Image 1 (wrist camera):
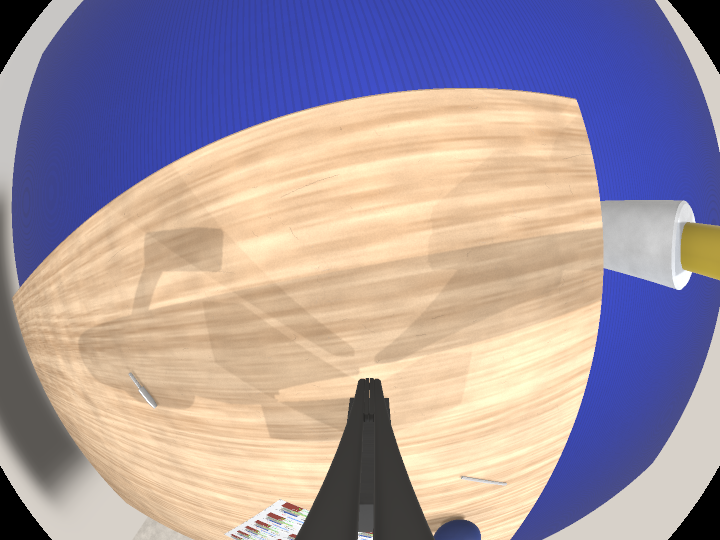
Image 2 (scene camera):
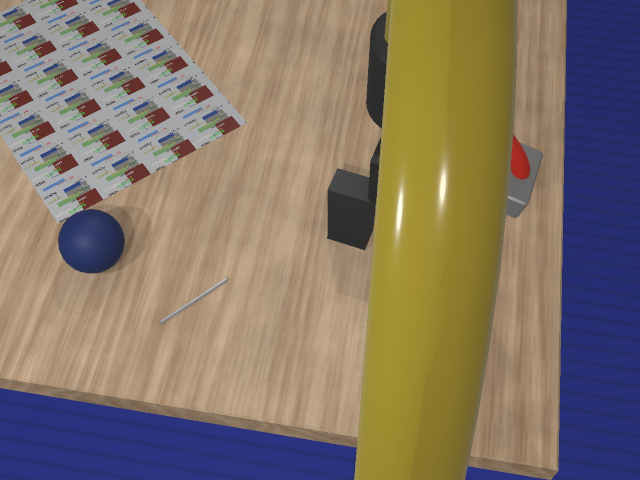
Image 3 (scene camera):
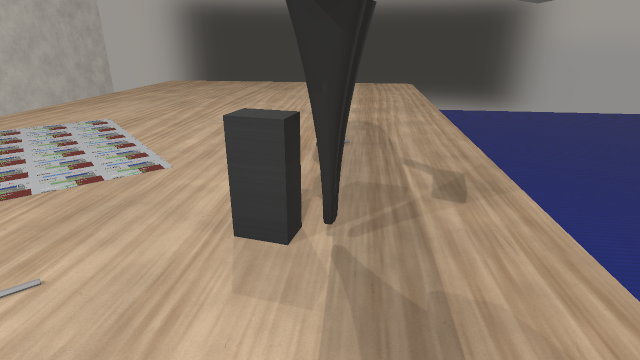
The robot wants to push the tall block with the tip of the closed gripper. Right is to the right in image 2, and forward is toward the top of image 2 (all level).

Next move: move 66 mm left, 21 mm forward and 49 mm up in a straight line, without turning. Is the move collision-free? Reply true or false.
false
